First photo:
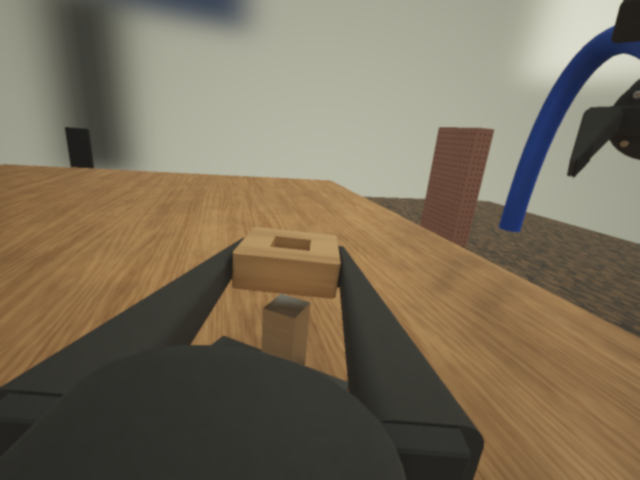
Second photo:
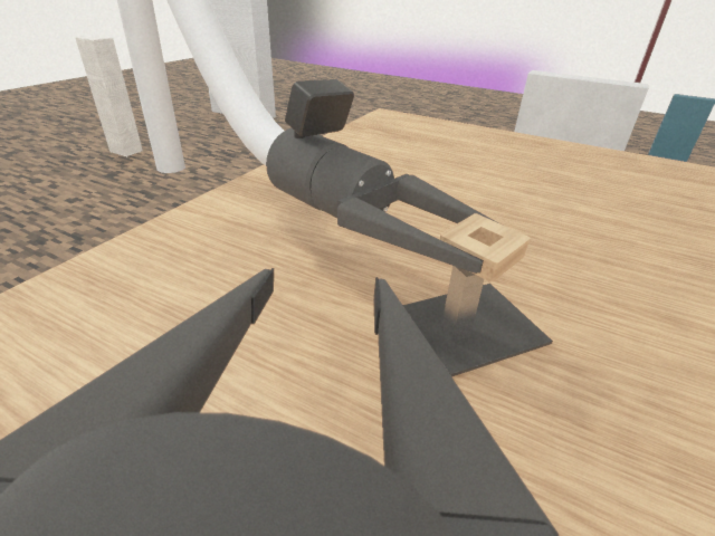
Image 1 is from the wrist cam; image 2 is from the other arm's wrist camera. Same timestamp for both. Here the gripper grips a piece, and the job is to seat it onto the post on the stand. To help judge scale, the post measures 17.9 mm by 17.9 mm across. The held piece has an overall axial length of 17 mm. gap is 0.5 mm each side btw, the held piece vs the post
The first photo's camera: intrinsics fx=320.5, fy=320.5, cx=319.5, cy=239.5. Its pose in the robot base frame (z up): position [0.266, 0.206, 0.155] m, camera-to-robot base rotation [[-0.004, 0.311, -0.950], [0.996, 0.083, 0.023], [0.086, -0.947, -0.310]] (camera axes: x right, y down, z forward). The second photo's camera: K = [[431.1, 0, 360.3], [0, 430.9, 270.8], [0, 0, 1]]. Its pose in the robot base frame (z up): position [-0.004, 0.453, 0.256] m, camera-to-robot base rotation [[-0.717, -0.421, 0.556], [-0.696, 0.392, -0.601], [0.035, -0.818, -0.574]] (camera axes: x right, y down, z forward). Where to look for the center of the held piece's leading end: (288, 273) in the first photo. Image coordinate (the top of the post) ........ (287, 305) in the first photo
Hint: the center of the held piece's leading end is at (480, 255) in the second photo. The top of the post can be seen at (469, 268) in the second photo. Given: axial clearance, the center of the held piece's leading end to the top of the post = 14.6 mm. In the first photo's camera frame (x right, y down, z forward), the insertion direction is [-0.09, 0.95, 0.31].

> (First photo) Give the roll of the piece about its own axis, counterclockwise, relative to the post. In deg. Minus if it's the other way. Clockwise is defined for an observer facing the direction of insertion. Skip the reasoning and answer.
22

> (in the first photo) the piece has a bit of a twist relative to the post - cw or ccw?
ccw

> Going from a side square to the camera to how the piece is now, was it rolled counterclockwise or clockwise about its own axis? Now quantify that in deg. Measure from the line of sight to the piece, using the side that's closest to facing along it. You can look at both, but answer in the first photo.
Clockwise, 4°

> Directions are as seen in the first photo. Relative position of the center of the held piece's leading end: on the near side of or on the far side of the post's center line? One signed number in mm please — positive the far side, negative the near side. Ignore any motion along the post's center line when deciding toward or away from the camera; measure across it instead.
6.3

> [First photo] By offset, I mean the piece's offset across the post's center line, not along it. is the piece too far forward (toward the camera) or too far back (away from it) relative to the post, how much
too far back, 6.3 mm

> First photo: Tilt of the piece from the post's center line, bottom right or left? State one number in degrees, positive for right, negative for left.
-1

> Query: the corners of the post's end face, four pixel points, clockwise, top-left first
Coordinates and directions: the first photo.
(262, 308), (280, 293), (310, 302), (294, 318)

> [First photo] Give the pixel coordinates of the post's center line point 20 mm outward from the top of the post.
(289, 269)

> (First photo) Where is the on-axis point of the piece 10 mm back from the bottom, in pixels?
(290, 255)

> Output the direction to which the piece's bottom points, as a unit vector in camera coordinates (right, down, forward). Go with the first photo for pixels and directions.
[-0.11, 0.95, 0.28]

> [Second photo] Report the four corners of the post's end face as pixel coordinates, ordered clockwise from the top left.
(453, 264), (472, 260), (485, 272), (466, 277)

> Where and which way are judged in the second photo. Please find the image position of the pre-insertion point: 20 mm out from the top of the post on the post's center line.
(474, 246)

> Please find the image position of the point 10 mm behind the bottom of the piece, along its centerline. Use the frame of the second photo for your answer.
(483, 243)

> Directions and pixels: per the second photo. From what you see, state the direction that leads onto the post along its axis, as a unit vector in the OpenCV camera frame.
[-0.03, 0.82, 0.57]

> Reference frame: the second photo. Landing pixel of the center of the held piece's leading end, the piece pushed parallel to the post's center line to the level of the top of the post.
(476, 271)

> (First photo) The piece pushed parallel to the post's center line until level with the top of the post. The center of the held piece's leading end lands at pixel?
(287, 299)
